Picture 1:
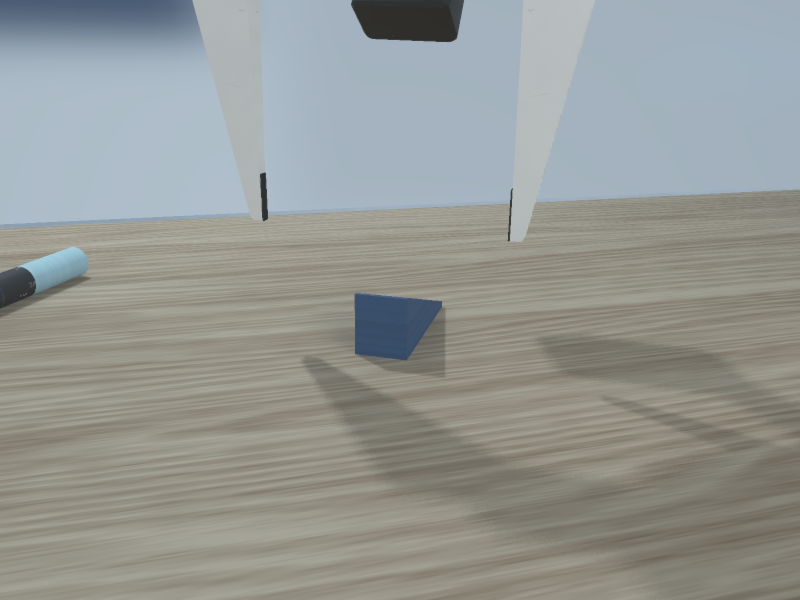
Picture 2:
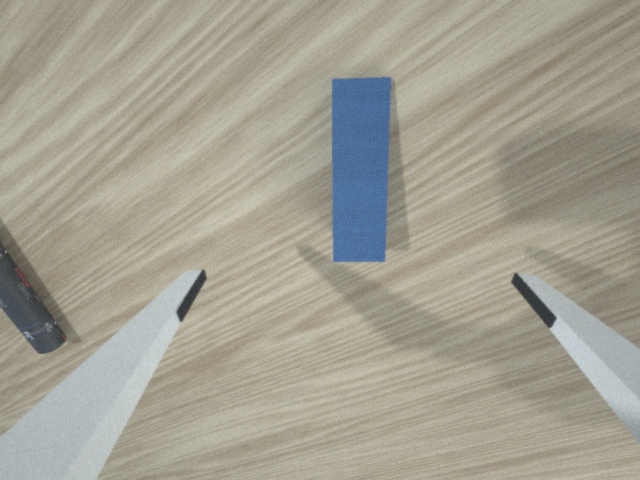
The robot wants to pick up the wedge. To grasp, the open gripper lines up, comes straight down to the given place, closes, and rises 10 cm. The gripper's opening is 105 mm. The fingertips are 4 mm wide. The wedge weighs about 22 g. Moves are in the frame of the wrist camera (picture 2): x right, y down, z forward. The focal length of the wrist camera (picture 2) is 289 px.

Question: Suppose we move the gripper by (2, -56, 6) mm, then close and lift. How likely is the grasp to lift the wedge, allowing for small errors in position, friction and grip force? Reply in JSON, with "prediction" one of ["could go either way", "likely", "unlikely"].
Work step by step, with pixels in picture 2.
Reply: Open fingertips: (218, 121) and (508, 120)
Their height above the table: 18 mm
Way in: clear.
Between the pads: nothing. They close 10 mm short of it.
Answer: {"prediction": "unlikely"}
